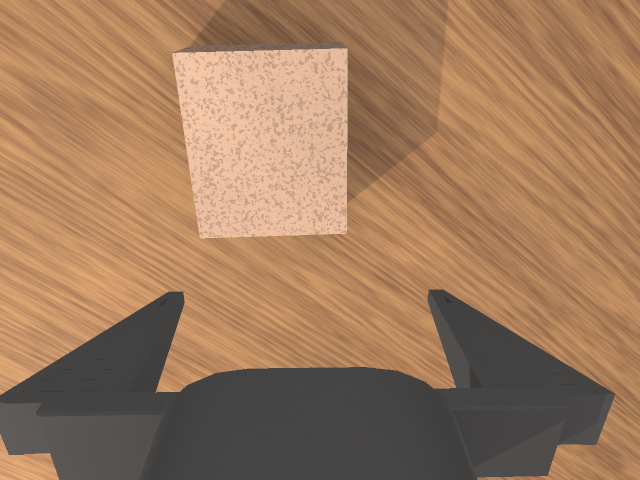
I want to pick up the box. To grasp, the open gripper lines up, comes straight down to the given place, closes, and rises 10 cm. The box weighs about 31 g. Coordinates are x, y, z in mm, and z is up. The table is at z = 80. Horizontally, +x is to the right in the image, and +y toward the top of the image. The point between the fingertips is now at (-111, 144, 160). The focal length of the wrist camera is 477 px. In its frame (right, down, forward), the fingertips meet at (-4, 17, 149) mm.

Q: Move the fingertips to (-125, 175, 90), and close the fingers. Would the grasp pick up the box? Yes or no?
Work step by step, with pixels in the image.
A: Open fingertips: (177, 139) and (361, 139)
Their height above the table: 10 mm
Way in: clear.
The fingers overlap it by 18 mm from their tips.
Width at the pads: 60 mm
Once gripped, the pads press on it head-on.
Weight: about 31 g
Center of mass: (269, 141), 0 mm horizontally from the middle of where it's gripped
The pads can hold that.
Answer: Yes
